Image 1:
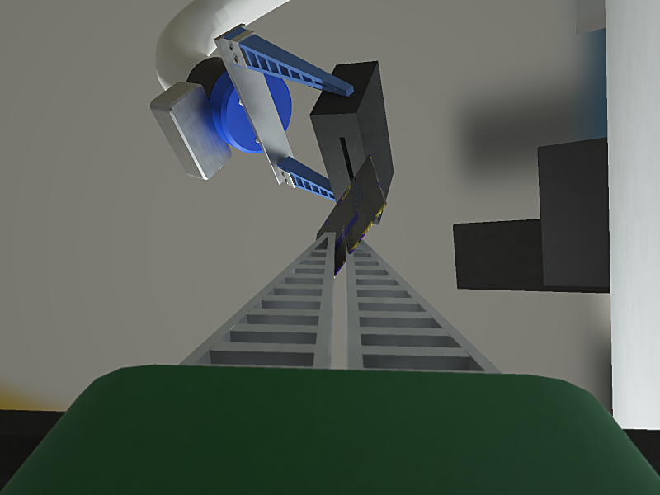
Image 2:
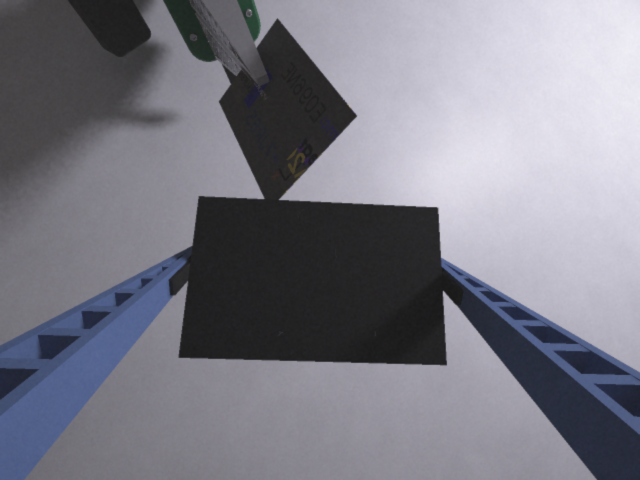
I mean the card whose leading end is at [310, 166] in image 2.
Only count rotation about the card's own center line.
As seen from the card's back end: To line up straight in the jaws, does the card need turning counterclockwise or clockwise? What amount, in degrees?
counterclockwise, 32 degrees

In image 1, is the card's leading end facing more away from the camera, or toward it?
away

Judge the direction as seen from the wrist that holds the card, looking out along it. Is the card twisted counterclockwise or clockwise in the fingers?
clockwise
